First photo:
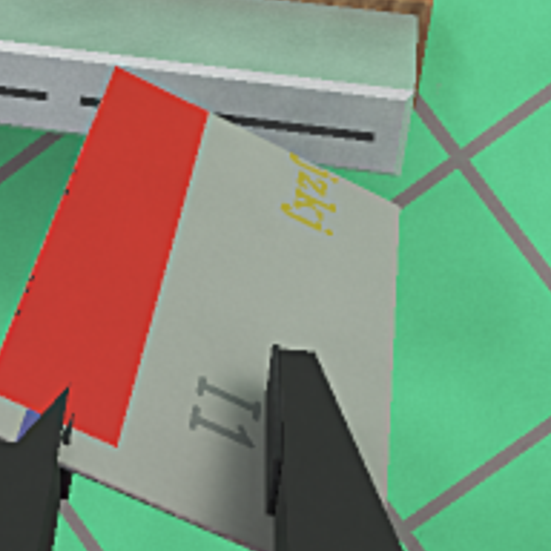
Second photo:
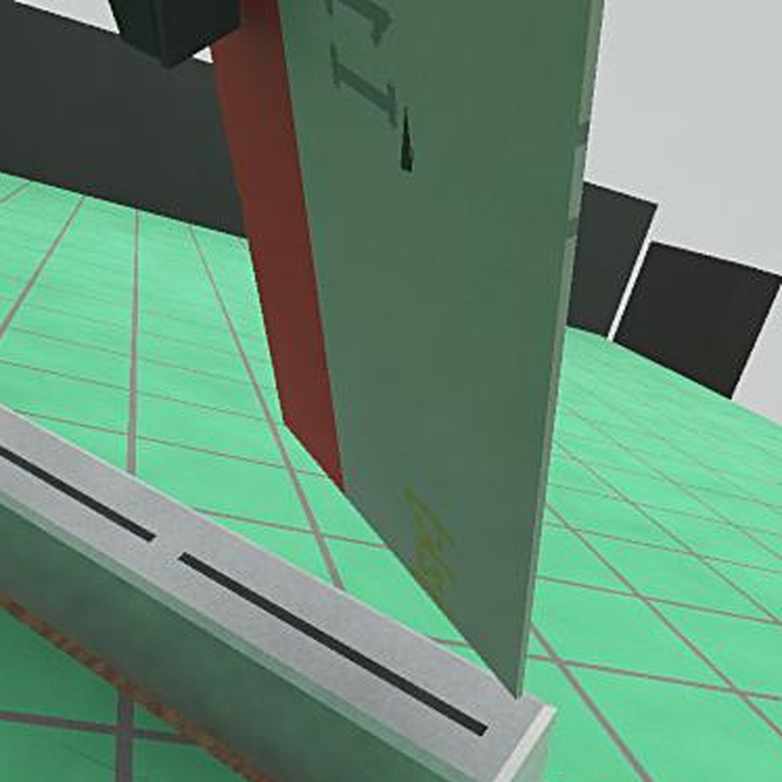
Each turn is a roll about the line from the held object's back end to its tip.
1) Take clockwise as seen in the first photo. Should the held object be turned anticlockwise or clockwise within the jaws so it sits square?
anticlockwise

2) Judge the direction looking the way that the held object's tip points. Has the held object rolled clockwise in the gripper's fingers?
yes

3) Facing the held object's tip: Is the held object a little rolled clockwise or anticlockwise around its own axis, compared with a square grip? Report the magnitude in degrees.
anticlockwise, 22 deg

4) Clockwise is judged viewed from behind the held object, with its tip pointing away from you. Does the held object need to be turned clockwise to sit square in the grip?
no
